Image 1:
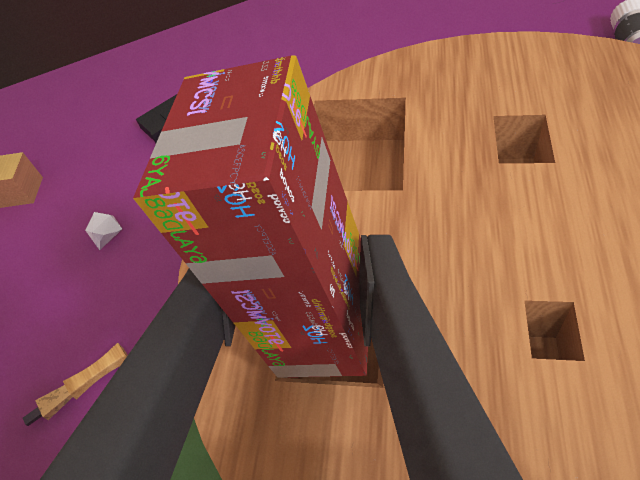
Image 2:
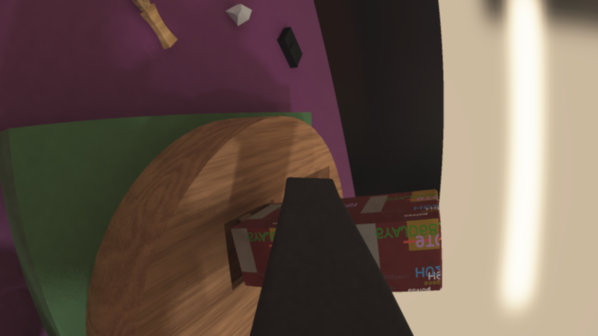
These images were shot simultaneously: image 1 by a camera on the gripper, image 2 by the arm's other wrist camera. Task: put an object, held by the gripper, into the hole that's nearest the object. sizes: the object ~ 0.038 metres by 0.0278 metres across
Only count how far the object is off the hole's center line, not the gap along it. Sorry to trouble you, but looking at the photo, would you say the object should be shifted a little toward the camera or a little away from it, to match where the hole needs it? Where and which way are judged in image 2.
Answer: away
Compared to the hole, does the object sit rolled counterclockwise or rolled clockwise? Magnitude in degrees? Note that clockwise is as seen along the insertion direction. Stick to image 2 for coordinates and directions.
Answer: counterclockwise, 1°
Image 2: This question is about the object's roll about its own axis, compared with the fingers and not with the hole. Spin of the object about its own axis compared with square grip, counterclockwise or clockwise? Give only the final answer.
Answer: clockwise
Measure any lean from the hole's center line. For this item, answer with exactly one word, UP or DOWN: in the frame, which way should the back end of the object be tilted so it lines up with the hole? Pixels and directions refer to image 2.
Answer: DOWN
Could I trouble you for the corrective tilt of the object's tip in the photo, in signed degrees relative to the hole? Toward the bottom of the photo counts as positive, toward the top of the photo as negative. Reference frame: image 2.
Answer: -8°
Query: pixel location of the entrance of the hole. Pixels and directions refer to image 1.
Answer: (335, 320)
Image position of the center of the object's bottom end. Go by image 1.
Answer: (327, 322)
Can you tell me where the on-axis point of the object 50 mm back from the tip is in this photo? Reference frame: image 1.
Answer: (274, 223)
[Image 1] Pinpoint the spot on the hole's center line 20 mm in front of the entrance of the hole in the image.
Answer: (327, 289)
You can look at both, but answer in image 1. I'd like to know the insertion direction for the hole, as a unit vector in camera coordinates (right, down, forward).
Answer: [0.13, 0.59, 0.79]
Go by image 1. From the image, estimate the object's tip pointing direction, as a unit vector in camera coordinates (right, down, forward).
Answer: [0.27, 0.61, 0.74]
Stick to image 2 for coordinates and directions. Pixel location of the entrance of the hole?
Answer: (254, 241)
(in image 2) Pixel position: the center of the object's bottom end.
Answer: (258, 241)
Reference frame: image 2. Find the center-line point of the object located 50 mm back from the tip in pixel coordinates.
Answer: (359, 240)
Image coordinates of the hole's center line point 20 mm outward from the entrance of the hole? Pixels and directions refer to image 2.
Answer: (290, 247)
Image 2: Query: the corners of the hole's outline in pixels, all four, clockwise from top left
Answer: (227, 226), (272, 203), (275, 252), (234, 285)
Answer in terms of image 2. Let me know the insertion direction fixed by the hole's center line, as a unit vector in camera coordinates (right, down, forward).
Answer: [-0.91, -0.04, 0.42]
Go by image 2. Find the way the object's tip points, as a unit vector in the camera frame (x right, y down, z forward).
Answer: [-0.90, 0.11, 0.42]
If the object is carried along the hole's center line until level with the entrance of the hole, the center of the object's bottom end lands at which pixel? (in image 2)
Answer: (251, 240)
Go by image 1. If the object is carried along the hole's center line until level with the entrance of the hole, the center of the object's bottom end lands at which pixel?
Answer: (329, 328)
